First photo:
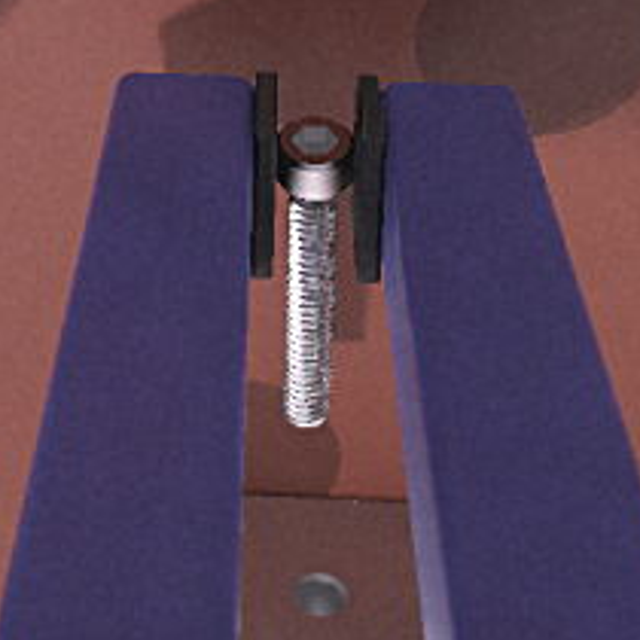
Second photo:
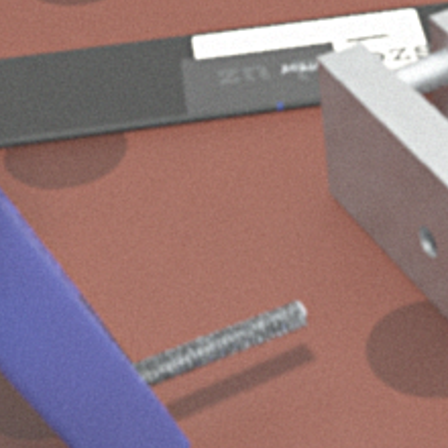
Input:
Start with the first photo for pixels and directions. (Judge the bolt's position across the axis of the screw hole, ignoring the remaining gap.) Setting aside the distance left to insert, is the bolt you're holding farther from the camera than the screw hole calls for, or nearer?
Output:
Farther
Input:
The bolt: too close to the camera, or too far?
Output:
Too far
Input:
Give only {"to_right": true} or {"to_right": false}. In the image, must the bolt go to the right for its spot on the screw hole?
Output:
{"to_right": true}
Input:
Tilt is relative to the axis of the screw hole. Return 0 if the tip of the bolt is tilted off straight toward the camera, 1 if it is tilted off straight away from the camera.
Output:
1
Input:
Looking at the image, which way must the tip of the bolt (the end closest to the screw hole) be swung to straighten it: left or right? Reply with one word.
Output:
left
